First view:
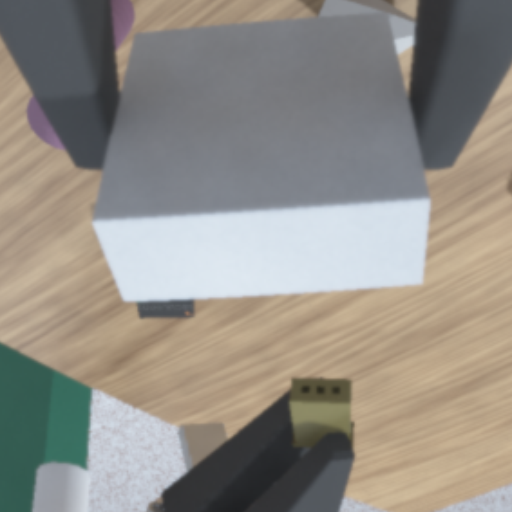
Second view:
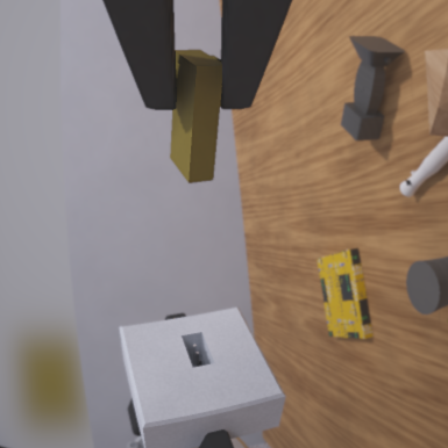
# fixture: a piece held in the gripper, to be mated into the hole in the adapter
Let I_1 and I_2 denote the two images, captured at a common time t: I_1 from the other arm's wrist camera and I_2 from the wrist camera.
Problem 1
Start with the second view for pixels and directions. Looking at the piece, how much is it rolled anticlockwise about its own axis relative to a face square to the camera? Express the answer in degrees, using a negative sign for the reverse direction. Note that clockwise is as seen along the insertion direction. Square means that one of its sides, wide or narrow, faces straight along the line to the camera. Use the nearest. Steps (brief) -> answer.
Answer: Across its tip, its midline runs from x=178, y=171 to x=202, y=168
Square to the camera, that would run from x=178, y=168 to x=203, y=170
So it's rolled about 22° anticlockwise
Answer: 22
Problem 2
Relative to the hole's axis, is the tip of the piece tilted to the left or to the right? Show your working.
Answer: Tip at x=190, y=169
20 mm back along its center line: x=197, y=80
If it were straight, that would be at x=191, y=80
The difference has a component of 5.5 px to the right
At about 5.01 px/mm, that's 5.5 / 5.01 = 1.1 mm
Its rear end leans asin(1.1 / 20) = 3° that way, so its tip points to the left
Answer: Left
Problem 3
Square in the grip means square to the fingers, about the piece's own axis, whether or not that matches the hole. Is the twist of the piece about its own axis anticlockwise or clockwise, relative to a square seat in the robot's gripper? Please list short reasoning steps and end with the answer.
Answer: Across its tip, its midline runs from x=178, y=171 to x=202, y=168
Square in the fingers, that would run from x=178, y=169 to x=203, y=170
So it's rolled about 21° anticlockwise
Answer: Anticlockwise
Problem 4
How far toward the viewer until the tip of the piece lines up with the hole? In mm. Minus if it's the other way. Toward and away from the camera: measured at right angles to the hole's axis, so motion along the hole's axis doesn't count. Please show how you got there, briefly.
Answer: The second view: tip at x=190, y=169, hole at x=197, y=349
The first view: tip at x=320, y=389, hole at x=298, y=181
Let g be the gap along the axis, d the offset away from the second view's camera, and s the offset to the right in the second view
s ≈ -2.1 mm
In the second view it looks 37.8 mm out along the axis: 0.66 g + 0.75 d + 0.01 s = 37.8
In the first view it looks 0.6 mm across the axis (right is positive): 0.97 d - 0.24 s = 0.6
Solving: g = 57.2 mm, d = 0.1 mm
Answer: 0.1
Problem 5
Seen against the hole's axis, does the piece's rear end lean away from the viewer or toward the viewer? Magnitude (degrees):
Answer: 0 degrees
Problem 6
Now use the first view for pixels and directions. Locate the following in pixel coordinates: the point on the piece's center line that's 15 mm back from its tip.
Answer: x=322, y=419
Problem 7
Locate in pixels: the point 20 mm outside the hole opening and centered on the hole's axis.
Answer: x=306, y=269
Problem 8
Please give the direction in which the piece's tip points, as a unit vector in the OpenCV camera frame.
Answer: [-0.09, -0.68, -0.73]
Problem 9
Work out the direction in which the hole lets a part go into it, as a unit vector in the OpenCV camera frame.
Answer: [-0.10, -0.72, -0.69]
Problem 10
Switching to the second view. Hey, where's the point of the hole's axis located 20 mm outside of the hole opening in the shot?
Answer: x=198, y=298
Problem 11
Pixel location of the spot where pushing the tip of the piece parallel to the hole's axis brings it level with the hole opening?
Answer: x=190, y=348
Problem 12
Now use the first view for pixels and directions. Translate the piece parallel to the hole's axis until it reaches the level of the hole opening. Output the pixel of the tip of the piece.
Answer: x=304, y=191
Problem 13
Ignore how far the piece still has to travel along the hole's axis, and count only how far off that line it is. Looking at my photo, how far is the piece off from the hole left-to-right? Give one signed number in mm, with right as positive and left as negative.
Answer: +0.7 mm
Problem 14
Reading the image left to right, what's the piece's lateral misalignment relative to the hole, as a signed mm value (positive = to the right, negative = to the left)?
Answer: +0.7 mm
